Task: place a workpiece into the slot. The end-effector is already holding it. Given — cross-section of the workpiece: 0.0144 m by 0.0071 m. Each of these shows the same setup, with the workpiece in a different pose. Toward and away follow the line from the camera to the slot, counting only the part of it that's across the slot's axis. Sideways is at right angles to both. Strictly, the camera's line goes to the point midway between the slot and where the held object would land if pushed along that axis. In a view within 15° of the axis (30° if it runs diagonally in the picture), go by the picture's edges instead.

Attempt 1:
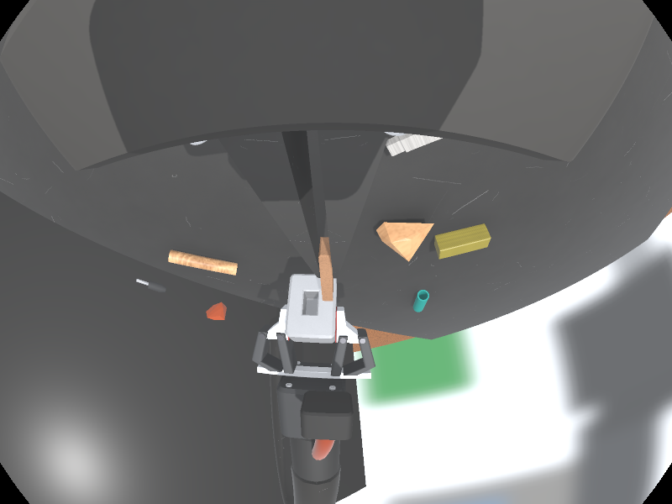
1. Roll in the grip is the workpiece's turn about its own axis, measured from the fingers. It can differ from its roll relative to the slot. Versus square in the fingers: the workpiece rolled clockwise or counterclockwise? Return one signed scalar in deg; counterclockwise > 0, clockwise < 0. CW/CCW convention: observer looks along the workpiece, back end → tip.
0
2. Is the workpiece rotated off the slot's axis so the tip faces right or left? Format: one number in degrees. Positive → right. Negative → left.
-3
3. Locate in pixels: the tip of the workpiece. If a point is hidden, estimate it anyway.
(328, 292)
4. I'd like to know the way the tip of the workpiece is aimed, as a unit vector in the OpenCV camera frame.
[0.00, 0.64, 0.77]

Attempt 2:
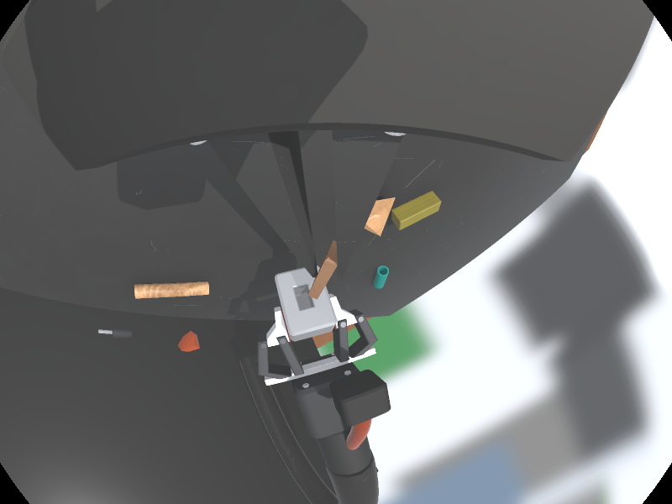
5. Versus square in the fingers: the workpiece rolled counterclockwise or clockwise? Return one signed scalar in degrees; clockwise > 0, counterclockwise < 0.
16
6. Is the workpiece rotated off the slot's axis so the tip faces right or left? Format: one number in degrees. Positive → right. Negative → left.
-9
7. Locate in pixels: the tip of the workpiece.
(315, 289)
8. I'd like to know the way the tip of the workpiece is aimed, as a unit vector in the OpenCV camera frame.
[-0.28, 0.53, 0.80]

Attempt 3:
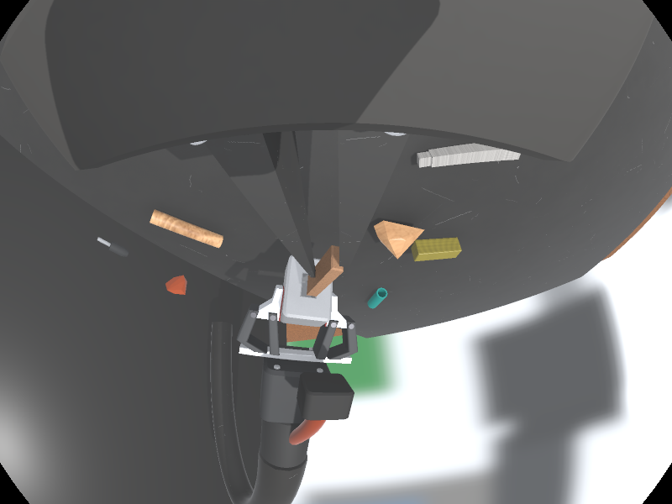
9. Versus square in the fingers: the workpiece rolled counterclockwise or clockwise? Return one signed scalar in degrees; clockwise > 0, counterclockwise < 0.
0
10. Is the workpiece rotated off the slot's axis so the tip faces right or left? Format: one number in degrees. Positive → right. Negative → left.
-4
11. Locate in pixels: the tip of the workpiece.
(311, 286)
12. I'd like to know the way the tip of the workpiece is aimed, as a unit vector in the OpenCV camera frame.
[-0.36, 0.43, 0.83]

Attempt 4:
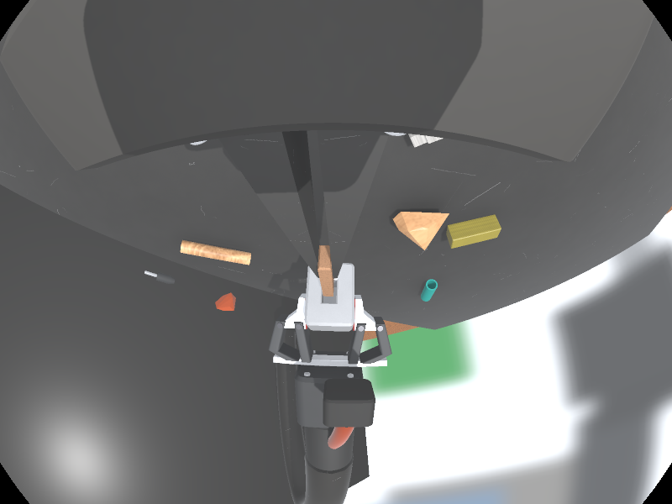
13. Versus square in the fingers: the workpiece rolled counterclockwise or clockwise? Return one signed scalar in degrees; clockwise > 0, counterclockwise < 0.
0
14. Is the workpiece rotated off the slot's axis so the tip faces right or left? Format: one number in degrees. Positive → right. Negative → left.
0
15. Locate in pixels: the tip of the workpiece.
(328, 286)
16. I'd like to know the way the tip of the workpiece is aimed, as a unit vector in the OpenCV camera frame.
[0.01, 0.45, 0.89]

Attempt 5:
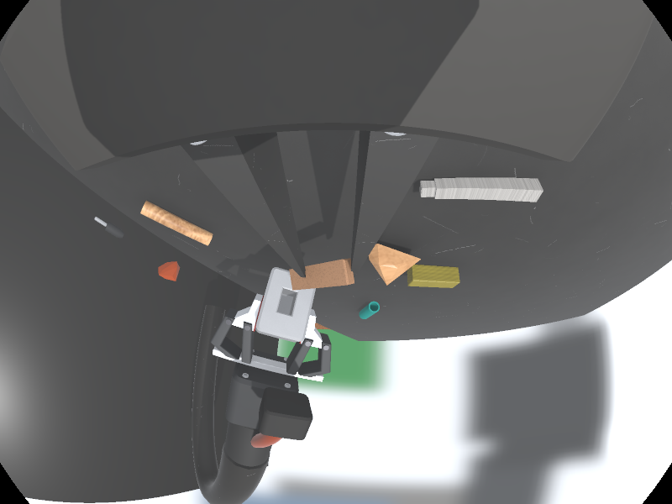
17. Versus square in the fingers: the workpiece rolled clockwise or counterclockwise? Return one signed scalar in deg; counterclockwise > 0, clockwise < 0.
16
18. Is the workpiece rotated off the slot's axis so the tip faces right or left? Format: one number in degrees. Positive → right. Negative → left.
-29
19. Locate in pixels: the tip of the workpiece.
(294, 279)
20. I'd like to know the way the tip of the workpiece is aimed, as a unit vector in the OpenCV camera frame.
[-0.74, 0.17, 0.65]

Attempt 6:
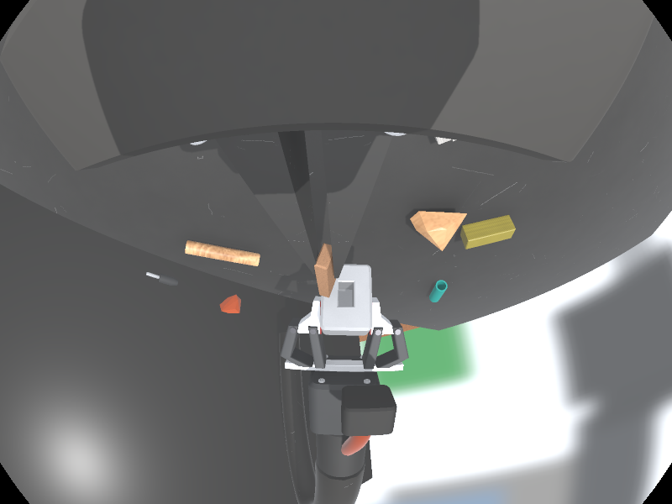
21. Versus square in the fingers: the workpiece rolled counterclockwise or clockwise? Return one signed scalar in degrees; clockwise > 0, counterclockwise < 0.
17
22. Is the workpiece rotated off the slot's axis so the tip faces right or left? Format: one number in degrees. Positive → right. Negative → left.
-1
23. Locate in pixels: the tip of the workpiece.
(327, 287)
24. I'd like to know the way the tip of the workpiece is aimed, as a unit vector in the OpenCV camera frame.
[0.00, 0.47, 0.88]

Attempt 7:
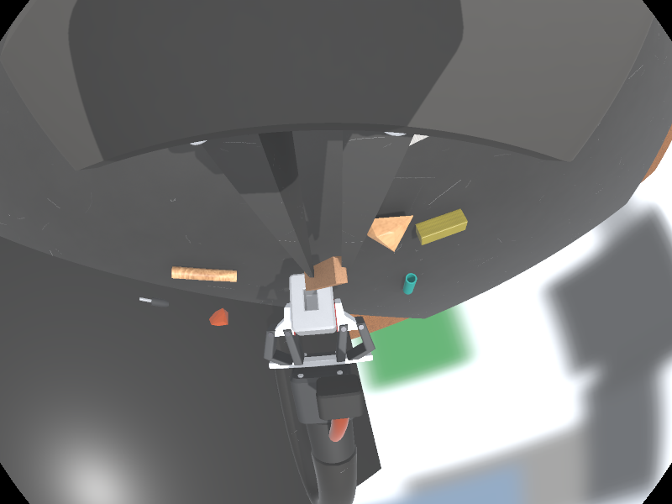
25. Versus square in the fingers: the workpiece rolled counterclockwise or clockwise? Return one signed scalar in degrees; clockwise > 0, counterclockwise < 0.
-9
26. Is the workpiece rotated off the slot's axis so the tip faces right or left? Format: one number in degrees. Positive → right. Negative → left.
-20
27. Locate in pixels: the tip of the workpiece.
(309, 280)
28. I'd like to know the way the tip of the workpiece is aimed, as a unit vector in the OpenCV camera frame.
[-0.44, 0.22, 0.87]

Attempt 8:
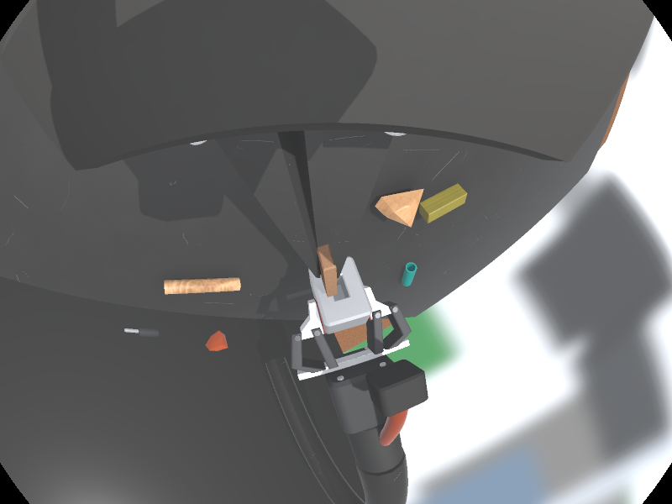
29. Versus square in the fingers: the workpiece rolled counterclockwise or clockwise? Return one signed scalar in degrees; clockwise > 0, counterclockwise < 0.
-19
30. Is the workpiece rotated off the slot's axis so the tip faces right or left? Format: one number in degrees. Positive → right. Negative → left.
3
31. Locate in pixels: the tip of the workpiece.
(329, 286)
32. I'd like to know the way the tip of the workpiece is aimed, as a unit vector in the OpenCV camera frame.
[0.01, 0.45, 0.89]
